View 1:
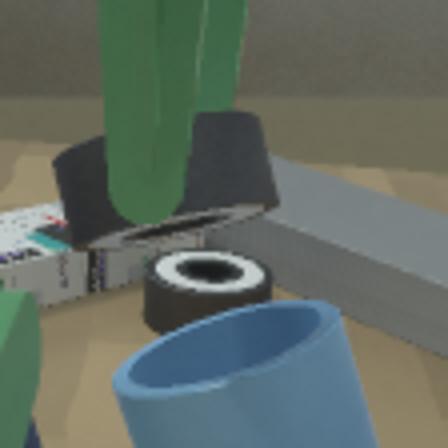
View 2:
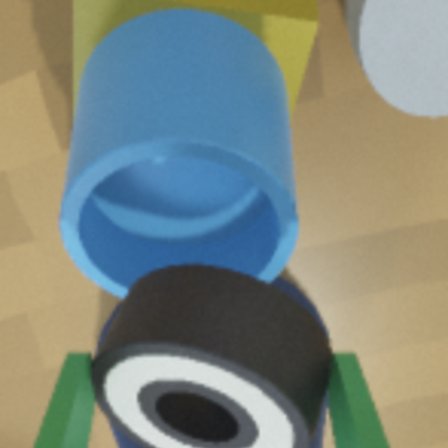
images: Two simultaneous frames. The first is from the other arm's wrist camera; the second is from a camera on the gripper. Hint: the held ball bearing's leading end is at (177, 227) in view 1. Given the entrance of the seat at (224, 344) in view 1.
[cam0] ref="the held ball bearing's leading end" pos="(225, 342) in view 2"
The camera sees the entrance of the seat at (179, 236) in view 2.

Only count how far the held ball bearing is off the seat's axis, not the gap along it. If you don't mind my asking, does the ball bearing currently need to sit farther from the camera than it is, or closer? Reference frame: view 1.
farther
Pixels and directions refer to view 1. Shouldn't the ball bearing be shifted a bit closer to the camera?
No
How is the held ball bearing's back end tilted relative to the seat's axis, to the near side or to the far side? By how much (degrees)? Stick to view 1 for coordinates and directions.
far side, 17°
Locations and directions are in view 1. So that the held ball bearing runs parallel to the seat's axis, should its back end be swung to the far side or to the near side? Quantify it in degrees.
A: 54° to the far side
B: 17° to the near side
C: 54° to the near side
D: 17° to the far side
B
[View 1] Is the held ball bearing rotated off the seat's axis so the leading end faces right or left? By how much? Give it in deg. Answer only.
left, 5°
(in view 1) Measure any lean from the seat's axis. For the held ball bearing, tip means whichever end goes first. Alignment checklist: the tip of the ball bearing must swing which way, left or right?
right
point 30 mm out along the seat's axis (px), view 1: (171, 178)
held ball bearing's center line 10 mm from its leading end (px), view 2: (206, 393)
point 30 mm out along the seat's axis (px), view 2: (174, 380)
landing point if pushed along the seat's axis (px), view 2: (224, 234)
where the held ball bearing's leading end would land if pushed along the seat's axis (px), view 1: (220, 359)
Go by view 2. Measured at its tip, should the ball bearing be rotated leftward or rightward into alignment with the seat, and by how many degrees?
Leftward, 17°
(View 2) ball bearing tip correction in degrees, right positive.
-17
